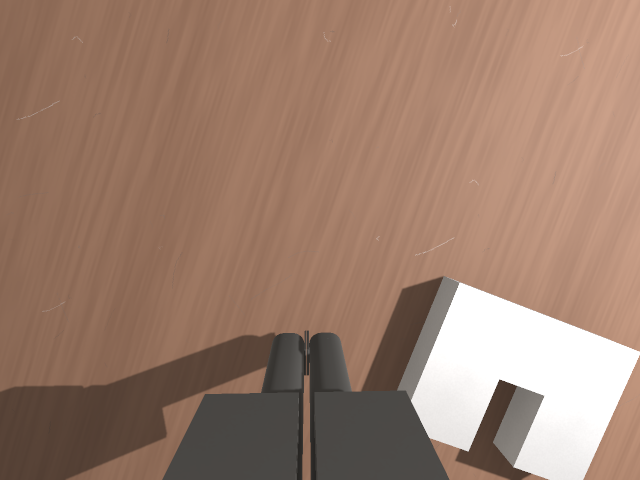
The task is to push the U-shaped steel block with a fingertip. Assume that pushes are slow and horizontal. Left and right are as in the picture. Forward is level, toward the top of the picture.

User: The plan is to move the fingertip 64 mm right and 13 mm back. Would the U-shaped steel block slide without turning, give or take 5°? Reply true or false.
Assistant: true
